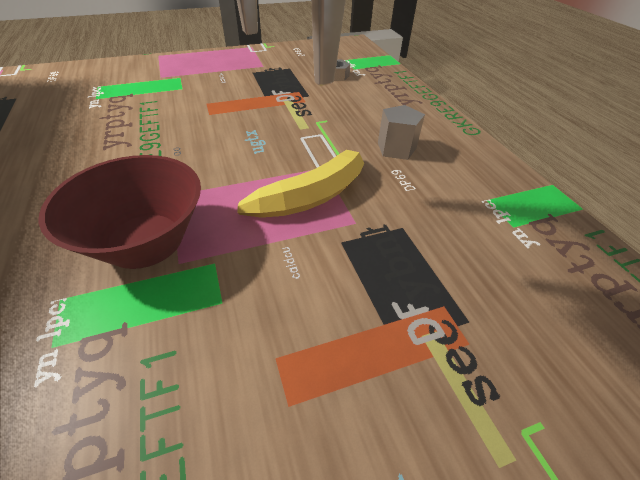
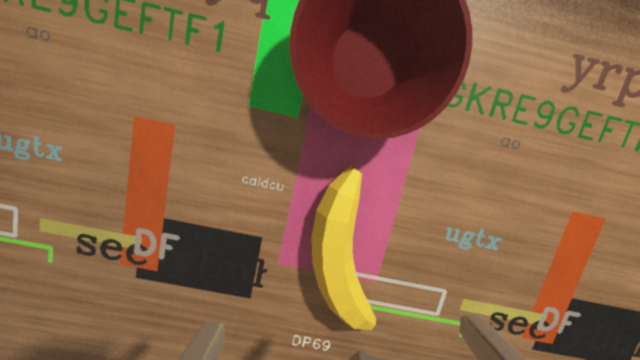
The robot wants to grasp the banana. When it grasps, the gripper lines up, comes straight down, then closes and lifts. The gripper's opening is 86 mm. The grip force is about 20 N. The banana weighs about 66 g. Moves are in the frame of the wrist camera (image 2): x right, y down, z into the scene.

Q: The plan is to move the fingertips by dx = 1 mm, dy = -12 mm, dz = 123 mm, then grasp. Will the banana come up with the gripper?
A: Yes.
